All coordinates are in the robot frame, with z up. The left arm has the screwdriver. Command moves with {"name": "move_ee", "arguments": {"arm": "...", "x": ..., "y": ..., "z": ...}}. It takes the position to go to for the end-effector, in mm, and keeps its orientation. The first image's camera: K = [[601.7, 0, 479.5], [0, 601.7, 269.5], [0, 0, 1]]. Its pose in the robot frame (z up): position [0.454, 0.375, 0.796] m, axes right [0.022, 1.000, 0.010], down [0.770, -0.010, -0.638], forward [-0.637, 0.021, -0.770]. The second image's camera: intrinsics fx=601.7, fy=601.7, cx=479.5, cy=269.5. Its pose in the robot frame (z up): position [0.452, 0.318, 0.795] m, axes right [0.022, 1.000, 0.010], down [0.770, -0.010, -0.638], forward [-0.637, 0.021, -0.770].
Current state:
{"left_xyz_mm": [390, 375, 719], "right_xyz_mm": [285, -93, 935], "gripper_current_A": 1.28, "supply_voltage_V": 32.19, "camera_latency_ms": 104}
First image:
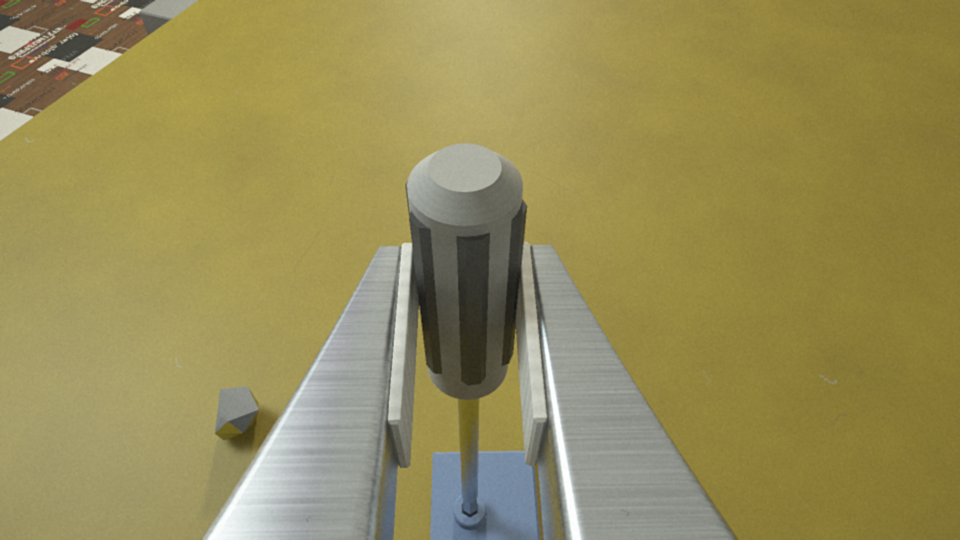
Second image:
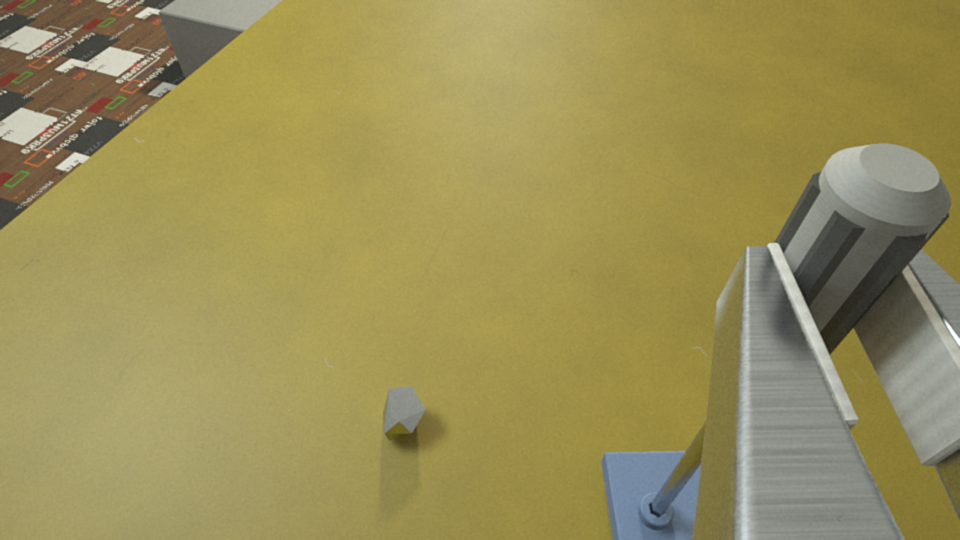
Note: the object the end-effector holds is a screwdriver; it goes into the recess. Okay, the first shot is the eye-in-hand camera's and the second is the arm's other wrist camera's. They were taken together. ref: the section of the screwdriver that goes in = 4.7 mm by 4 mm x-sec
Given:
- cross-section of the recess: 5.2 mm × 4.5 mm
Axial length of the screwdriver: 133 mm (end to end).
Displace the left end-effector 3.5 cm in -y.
{"name": "move_ee", "arguments": {"arm": "left", "x": 390, "y": 340, "z": 719}}

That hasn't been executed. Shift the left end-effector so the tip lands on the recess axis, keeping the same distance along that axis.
{"name": "move_ee", "arguments": {"arm": "left", "x": 390, "y": 375, "z": 719}}
